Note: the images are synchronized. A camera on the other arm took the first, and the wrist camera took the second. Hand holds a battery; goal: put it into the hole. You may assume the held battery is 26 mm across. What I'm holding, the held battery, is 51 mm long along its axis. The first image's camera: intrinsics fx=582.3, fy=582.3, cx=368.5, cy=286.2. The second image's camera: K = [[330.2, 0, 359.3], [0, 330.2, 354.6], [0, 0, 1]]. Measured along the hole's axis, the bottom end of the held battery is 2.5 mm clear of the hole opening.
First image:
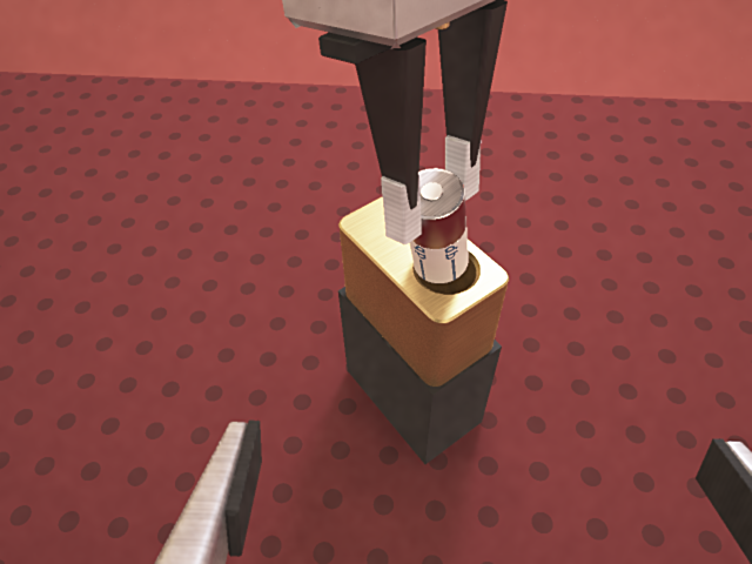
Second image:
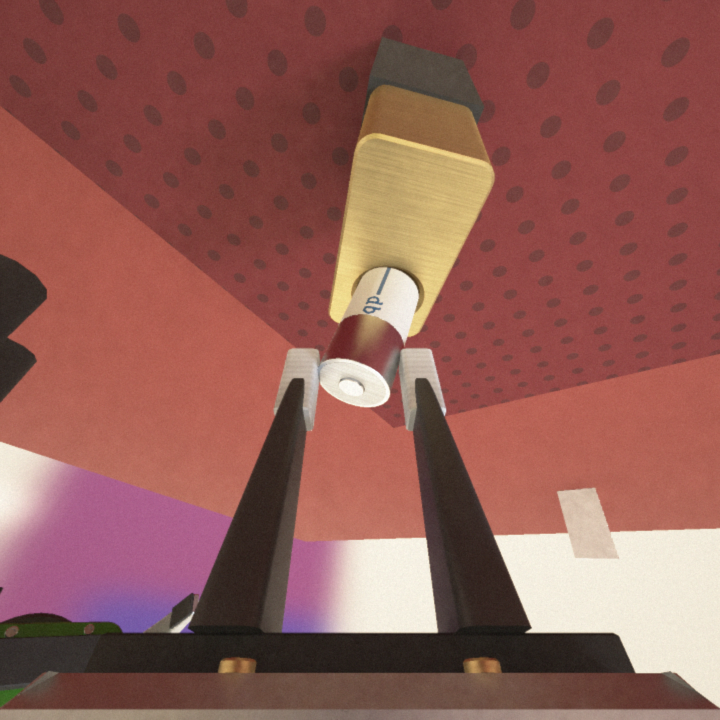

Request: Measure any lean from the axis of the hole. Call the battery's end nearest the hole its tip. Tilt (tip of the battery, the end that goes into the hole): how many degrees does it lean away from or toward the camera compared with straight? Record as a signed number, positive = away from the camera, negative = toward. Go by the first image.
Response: 9°

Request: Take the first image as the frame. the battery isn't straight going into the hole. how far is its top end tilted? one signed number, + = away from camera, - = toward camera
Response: -9°

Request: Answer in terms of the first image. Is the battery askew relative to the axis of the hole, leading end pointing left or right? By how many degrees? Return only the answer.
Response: 7° right

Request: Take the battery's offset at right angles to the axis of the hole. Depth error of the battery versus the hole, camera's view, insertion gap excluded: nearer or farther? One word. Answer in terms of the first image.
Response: farther

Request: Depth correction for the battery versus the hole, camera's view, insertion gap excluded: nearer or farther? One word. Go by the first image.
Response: nearer

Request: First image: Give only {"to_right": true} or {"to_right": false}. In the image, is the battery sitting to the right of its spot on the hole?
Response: {"to_right": false}
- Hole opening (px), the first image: (446, 268)
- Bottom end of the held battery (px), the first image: (440, 260)
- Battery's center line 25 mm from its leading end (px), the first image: (436, 229)
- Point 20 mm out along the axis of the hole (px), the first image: (450, 239)
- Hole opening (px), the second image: (387, 296)
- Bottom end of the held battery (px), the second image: (388, 292)
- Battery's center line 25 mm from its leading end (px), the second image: (372, 333)
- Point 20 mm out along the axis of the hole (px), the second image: (385, 329)
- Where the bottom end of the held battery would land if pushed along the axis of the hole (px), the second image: (388, 289)
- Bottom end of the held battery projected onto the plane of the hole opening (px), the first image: (440, 263)
